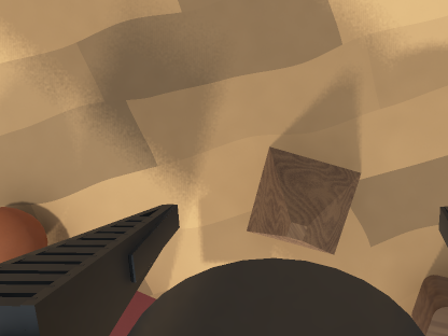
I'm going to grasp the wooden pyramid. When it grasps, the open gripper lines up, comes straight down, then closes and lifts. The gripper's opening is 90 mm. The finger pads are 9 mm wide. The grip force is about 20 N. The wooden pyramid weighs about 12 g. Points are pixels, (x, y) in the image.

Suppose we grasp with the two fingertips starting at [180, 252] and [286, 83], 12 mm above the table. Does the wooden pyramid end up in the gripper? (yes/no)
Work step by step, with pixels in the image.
Way in: clear.
Between the pads: nothing. They close 13 mm to the side of it.
Answer: no
